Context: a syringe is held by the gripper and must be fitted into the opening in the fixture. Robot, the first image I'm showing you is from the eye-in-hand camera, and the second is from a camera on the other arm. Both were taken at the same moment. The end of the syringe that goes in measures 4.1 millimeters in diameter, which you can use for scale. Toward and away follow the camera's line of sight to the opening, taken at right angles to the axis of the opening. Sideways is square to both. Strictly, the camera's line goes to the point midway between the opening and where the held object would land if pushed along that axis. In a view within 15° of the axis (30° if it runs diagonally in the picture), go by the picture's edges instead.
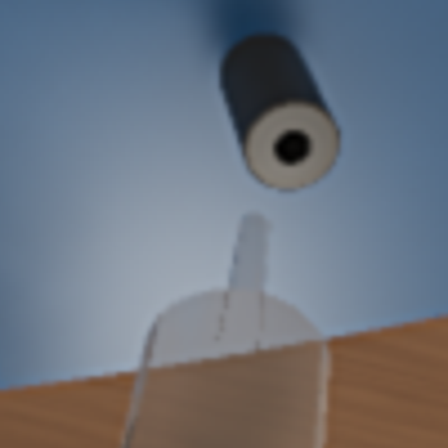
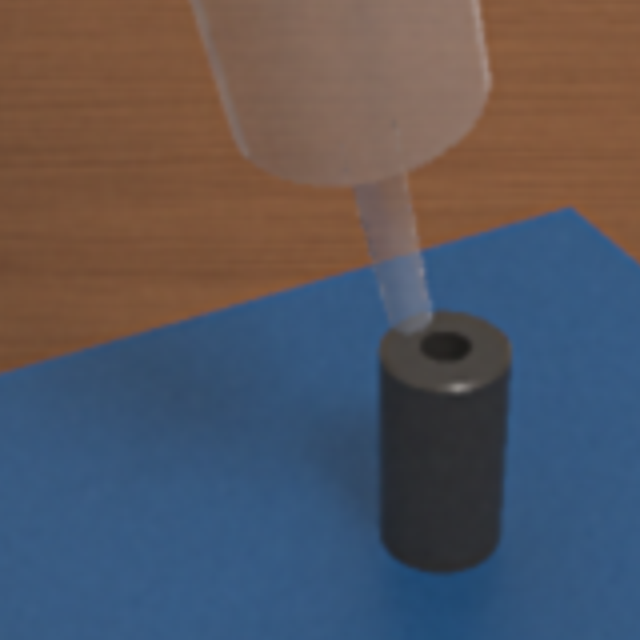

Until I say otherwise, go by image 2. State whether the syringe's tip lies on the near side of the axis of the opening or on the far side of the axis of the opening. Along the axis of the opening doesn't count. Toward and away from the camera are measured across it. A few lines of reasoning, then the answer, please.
Image 2: tip at (410, 317), opening at (445, 346)
Image 1: tip at (255, 225), opening at (292, 147)
Let g be the gap along the axis, d the offset away from image 2's camera, and s the offset to the right in image 2
s ≈ -2.9 mm
In image 2 it looks 2.2 mm out along the axis: 0.8 g + 0.59 d + 0.01 s = 2.2
In image 1 it looks 6.2 mm out along the axis: 0.48 g - 0.62 d + 0.62 s = 6.2
Solving: g = 7.8 mm, d = -6.8 mm
Answer: Near side

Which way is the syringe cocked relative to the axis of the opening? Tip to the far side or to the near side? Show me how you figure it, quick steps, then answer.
If it were straight, the syringe would be seen about 55° from end-on
It's seen about 44° from end-on
Its rear end leans 55 - 44 = 11° to the near side, so its tip points to the far side
Answer: Far side

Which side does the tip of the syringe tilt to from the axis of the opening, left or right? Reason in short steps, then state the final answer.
Tip at (410, 317)
20 mm back along its center line: (363, 118)
If it were straight, that would be at (413, 83)
The difference has a component of 47.7 px left
At about 14.49 px/mm, that's 47.7 / 14.49 = 3.3 mm
Its rear end leans asin(3.3 / 20) = 9° that way, so its tip points right
Answer: Right

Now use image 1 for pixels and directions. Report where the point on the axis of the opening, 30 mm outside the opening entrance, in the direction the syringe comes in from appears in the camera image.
(350, 289)

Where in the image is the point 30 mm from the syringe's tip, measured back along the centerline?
(227, 418)

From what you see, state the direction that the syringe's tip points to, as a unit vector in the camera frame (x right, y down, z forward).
[0.21, -0.45, 0.87]

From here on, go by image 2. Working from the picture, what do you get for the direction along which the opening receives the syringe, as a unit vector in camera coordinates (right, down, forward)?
[0.00, 0.80, 0.60]

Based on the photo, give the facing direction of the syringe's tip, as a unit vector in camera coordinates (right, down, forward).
[0.17, 0.66, 0.73]

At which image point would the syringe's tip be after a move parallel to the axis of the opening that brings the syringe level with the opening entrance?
(409, 396)

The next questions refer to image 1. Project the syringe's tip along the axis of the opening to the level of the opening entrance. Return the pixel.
(244, 191)
